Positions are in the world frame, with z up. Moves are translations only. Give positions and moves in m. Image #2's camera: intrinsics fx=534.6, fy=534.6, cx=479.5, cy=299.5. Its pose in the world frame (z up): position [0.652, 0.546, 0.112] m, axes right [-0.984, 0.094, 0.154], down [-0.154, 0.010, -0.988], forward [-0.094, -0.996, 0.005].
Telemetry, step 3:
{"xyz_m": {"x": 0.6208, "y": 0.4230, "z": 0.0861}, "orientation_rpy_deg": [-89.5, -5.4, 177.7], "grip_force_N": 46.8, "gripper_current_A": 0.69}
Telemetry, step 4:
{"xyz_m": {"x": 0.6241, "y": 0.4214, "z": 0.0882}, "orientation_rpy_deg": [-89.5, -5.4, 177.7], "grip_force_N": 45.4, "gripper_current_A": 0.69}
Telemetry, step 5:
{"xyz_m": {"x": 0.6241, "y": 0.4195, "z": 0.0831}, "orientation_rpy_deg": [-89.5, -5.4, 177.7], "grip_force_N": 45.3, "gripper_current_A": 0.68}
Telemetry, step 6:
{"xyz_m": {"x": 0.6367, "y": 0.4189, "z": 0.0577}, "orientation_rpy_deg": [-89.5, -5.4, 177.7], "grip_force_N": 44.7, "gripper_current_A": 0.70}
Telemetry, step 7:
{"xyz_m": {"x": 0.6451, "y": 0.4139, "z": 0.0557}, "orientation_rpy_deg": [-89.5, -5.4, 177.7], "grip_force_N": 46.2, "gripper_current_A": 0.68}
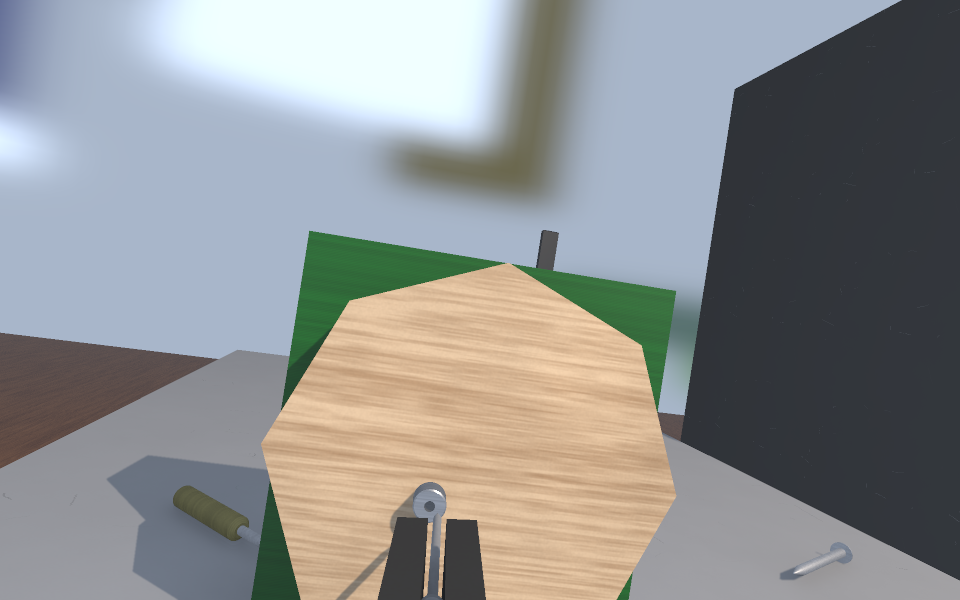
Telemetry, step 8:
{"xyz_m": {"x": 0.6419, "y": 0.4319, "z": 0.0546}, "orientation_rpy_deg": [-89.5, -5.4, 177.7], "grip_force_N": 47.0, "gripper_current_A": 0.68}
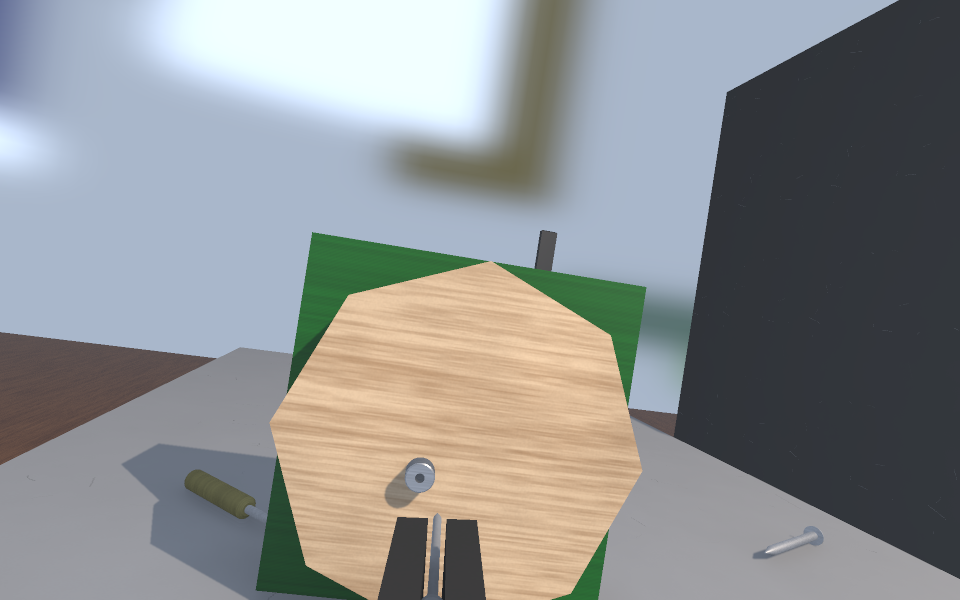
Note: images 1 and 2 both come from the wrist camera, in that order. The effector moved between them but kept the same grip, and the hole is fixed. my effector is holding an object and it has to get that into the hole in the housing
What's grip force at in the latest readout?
47.0 N

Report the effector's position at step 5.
{"x": 0.6241, "y": 0.4195, "z": 0.0831}
